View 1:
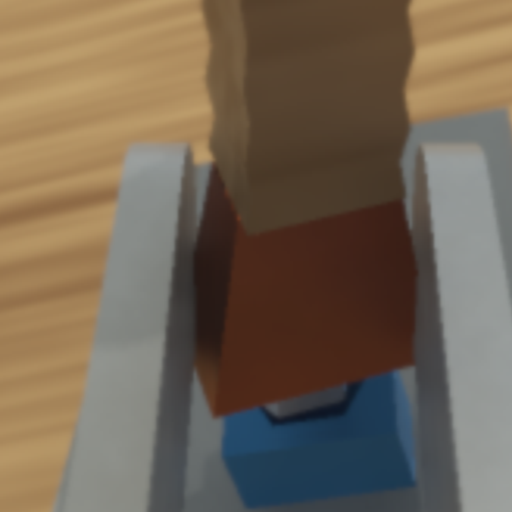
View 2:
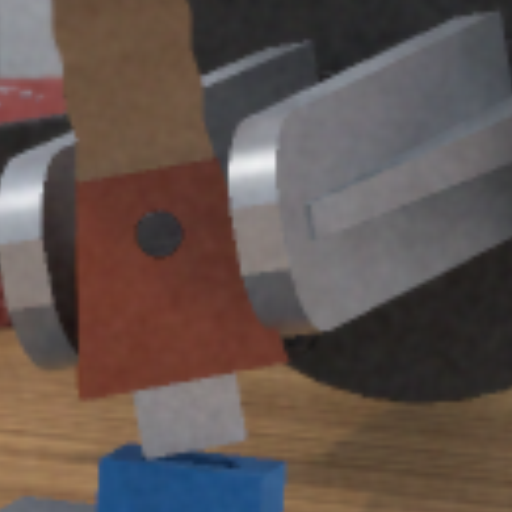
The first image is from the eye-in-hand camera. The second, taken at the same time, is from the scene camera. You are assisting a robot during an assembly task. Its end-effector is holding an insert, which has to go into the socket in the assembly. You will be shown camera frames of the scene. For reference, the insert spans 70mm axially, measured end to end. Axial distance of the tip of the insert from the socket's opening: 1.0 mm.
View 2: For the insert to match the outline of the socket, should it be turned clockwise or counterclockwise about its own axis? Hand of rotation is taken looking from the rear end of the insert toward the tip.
Clockwise
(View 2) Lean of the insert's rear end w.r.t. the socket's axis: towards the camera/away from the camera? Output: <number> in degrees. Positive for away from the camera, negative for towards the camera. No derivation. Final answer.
3
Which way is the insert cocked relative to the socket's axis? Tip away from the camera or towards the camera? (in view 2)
Towards
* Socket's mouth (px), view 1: (308, 403)
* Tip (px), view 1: (305, 396)
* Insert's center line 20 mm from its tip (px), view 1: (305, 209)
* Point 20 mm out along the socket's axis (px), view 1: (238, 228)
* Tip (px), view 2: (194, 448)
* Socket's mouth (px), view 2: (193, 459)
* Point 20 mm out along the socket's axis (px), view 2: (211, 218)
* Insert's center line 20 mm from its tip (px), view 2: (152, 208)
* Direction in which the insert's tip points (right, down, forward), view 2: [0.17, 0.98, 0.05]
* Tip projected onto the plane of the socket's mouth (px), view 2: (193, 459)
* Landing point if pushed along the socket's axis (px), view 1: (308, 403)
